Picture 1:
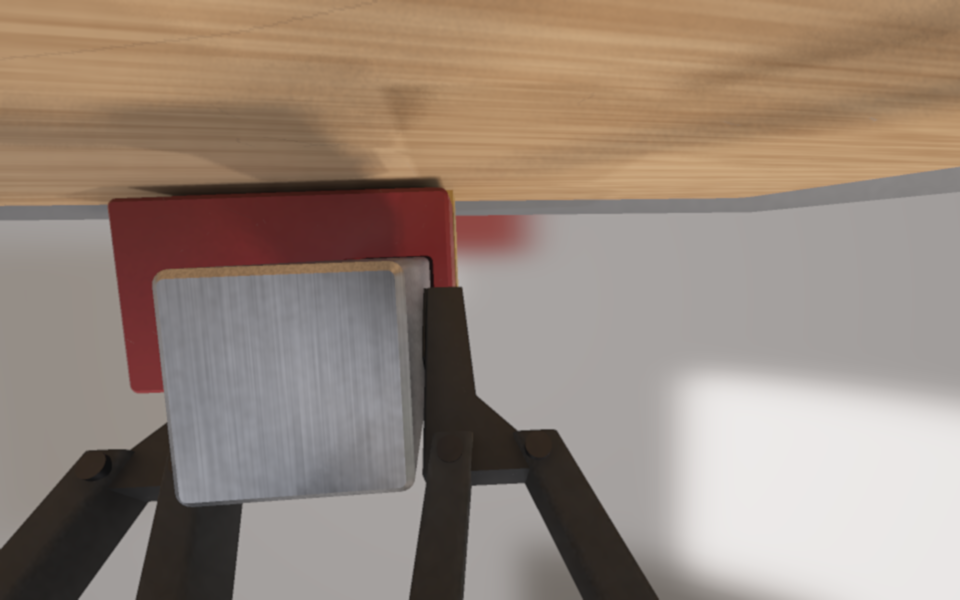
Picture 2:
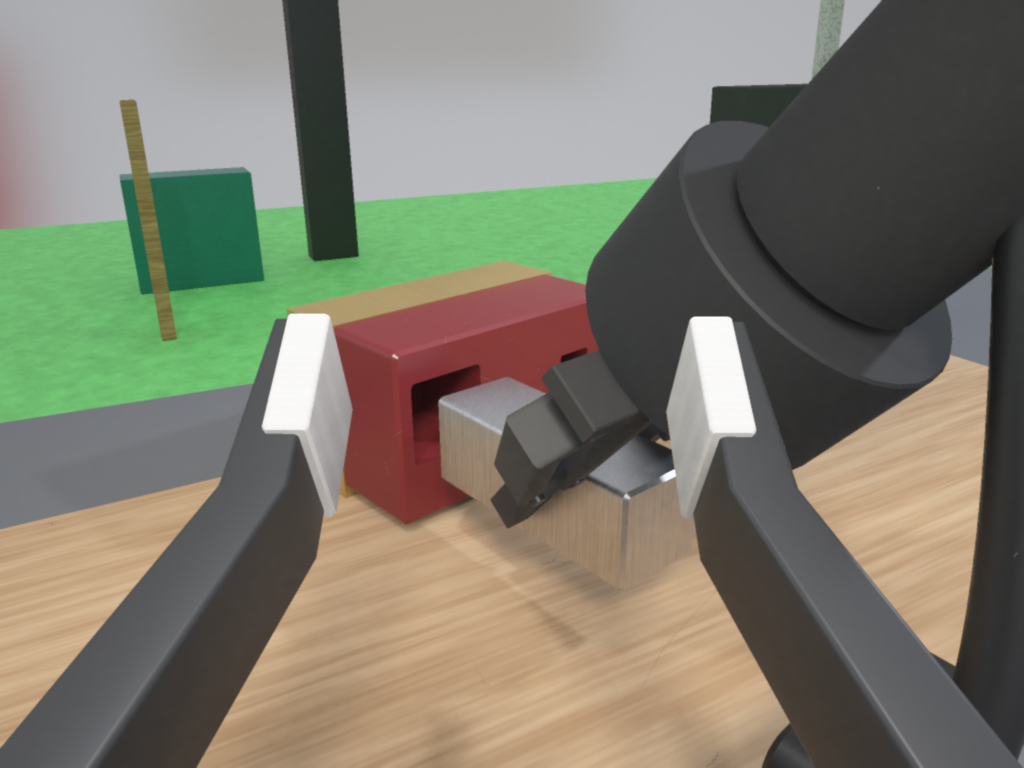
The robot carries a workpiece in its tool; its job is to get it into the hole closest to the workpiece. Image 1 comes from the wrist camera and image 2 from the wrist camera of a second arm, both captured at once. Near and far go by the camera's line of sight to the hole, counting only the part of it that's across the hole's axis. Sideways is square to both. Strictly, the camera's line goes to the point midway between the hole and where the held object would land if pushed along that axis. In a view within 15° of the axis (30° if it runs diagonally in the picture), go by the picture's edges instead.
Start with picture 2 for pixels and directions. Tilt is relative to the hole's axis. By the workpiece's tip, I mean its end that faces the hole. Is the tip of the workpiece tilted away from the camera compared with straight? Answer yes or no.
yes

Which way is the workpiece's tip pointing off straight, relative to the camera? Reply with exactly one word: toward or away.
away

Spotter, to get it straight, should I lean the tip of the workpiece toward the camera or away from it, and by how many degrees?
Toward the camera, 2°

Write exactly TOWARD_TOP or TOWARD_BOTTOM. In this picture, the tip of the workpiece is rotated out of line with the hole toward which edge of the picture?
TOWARD_TOP
